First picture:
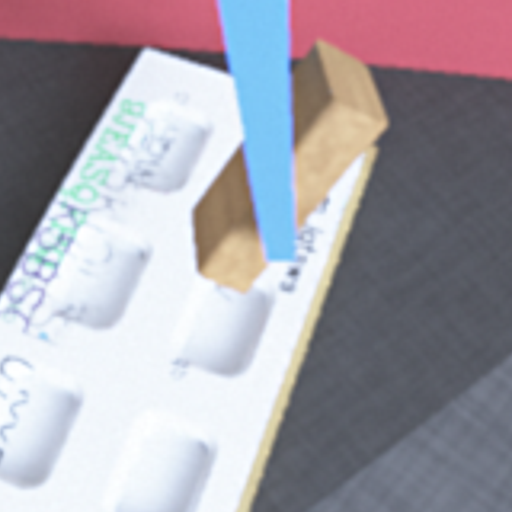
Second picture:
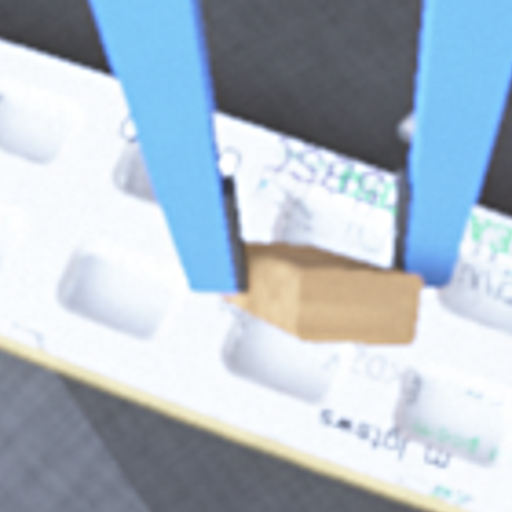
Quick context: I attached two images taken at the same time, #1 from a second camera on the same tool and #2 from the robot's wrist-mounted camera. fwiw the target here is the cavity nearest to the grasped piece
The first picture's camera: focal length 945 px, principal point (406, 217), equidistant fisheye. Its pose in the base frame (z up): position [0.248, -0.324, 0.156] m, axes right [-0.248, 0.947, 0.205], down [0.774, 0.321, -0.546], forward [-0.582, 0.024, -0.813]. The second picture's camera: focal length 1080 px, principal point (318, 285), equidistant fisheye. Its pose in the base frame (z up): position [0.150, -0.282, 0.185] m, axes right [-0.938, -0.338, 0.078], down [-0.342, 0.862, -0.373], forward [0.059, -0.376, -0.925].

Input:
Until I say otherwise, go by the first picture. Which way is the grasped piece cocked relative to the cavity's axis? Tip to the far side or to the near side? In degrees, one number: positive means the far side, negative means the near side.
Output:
-21

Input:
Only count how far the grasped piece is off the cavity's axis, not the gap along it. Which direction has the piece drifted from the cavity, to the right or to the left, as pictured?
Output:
It has drifted to the left.

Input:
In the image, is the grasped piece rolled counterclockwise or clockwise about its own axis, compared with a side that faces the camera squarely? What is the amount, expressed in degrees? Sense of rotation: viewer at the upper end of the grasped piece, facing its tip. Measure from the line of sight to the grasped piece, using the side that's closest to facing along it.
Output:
Counterclockwise, 28°

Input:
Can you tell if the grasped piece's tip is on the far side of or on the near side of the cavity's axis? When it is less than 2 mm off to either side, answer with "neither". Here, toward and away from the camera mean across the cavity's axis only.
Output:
Near side

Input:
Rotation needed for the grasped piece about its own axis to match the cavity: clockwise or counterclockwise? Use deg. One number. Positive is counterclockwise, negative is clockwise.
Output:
-21

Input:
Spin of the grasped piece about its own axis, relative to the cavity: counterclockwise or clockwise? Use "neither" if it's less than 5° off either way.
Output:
Counterclockwise

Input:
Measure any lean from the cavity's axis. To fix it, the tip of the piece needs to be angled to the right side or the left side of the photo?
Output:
It needs to be angled to the right side.

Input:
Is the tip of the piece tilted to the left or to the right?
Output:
The tip is tilted to the left.
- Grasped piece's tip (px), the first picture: (218, 250)
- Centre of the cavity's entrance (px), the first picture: (224, 318)
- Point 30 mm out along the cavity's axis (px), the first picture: (232, 240)
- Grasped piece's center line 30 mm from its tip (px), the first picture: (319, 120)
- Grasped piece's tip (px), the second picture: (269, 271)
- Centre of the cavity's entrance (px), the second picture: (287, 352)
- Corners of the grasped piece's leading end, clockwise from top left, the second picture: (220, 237), (322, 244), (316, 304), (214, 299)
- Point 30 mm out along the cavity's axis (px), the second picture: (296, 296)
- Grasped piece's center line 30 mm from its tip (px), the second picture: (337, 299)
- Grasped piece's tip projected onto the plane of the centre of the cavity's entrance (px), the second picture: (263, 339)
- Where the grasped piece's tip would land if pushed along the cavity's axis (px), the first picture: (212, 339)

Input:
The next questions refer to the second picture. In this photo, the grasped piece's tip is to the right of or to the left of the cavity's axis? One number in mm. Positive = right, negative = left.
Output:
-5

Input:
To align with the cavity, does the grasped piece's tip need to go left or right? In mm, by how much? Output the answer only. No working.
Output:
Right, 5 mm
